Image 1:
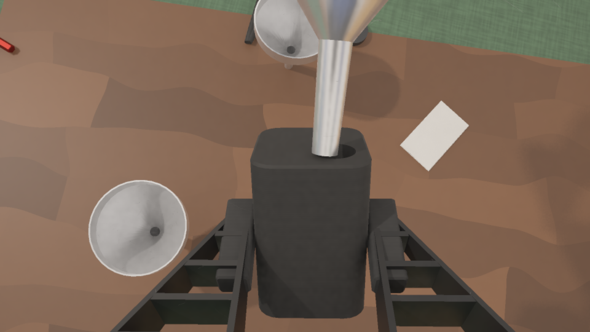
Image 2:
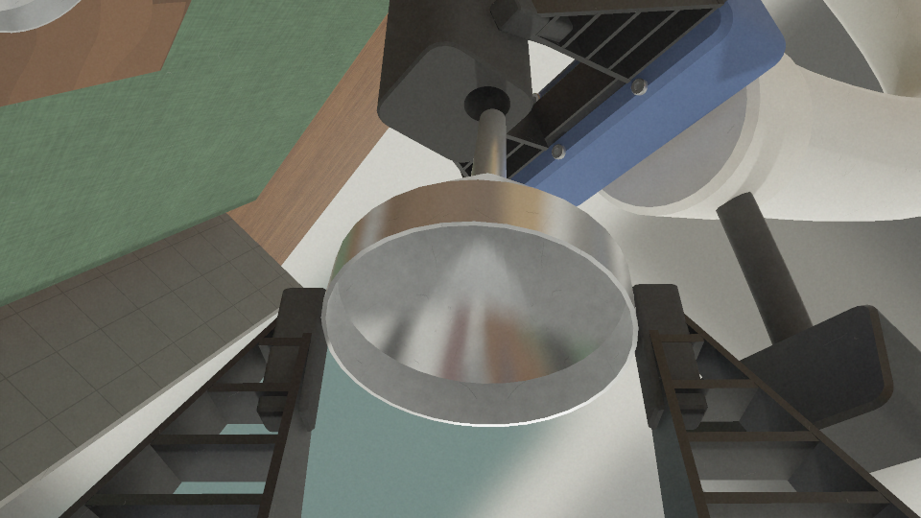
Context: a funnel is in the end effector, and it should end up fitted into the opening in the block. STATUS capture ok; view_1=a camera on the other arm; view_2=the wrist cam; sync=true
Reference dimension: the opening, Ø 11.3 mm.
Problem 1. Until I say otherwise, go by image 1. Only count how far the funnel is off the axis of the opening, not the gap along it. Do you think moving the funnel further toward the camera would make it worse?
Yes
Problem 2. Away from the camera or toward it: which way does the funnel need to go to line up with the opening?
away
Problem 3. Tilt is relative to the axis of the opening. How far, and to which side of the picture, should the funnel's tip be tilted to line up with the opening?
5° to the right
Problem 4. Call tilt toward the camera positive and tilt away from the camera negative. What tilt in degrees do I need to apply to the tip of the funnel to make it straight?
-9°
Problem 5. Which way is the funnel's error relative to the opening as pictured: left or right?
Left
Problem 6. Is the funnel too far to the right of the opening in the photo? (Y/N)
N
